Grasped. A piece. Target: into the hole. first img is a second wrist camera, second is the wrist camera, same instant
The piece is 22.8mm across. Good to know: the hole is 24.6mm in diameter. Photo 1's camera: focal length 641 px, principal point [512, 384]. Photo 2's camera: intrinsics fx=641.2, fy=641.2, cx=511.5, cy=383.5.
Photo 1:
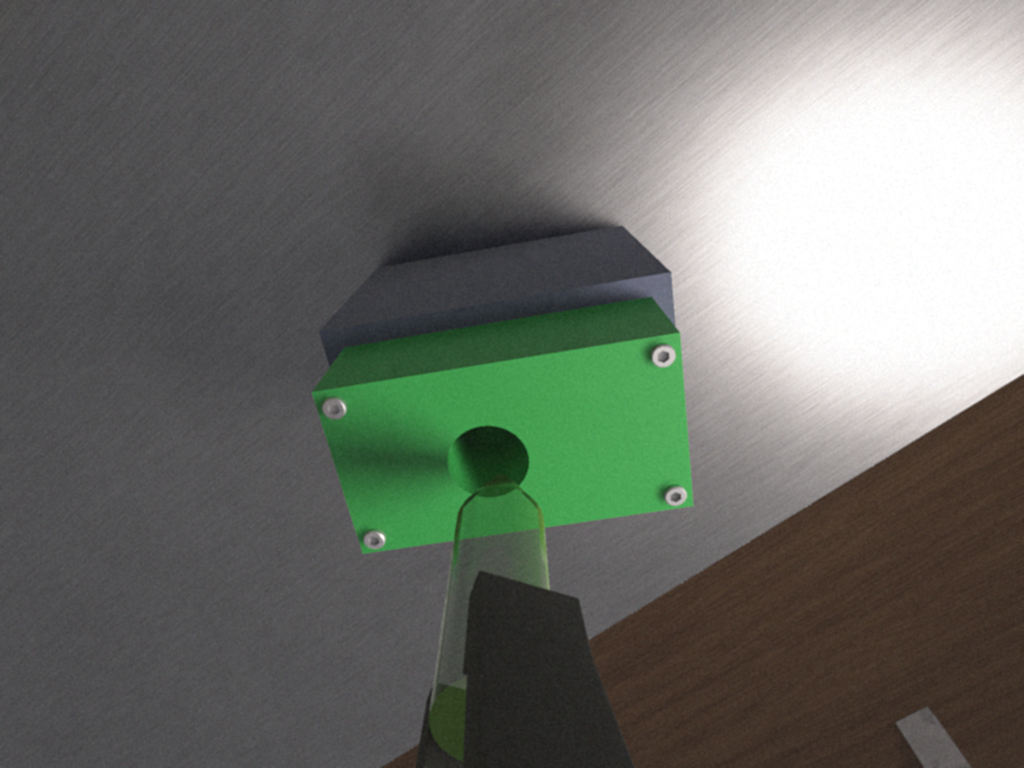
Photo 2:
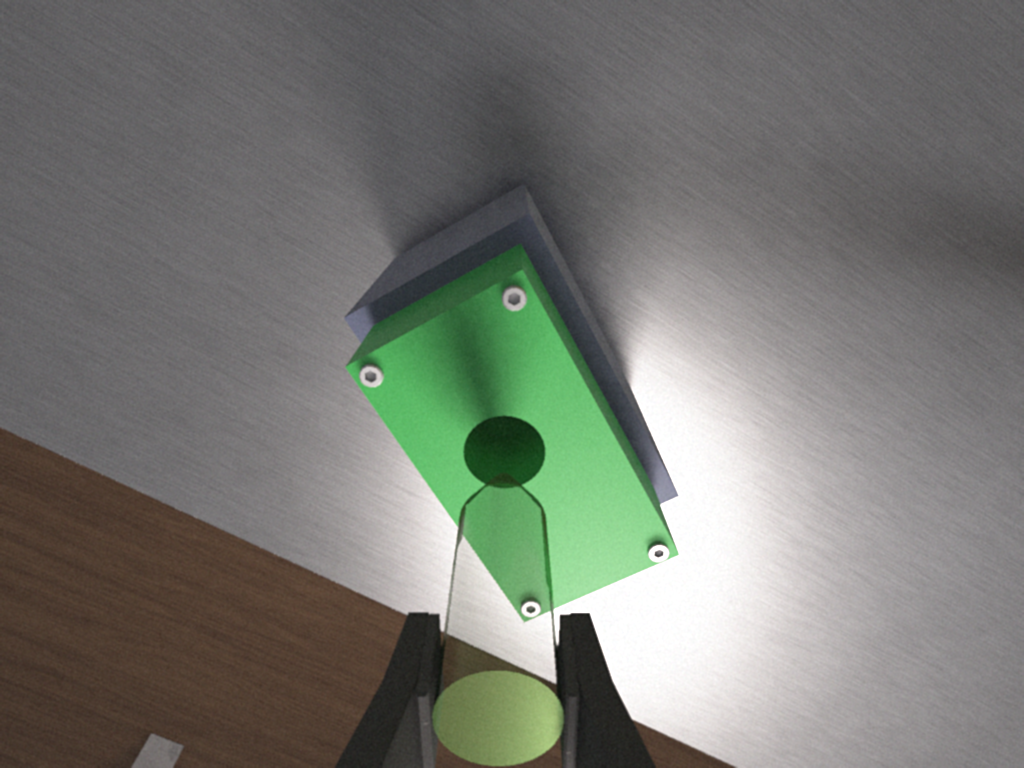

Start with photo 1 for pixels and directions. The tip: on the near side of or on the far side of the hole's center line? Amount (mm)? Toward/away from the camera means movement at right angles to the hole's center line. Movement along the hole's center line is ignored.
1.4 mm to the far side
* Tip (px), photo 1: [501, 482]
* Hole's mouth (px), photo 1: [488, 462]
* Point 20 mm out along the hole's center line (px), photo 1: [485, 498]
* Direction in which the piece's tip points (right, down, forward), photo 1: [0.00, -0.38, 0.92]
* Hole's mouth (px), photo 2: [504, 452]
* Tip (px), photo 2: [503, 481]
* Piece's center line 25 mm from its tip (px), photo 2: [502, 533]
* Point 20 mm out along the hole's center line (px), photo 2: [503, 488]
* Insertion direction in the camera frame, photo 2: [0.00, -0.38, 0.92]
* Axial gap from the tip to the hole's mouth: 9.0 mm
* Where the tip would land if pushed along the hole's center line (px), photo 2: [504, 465]
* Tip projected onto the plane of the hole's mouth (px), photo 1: [501, 467]
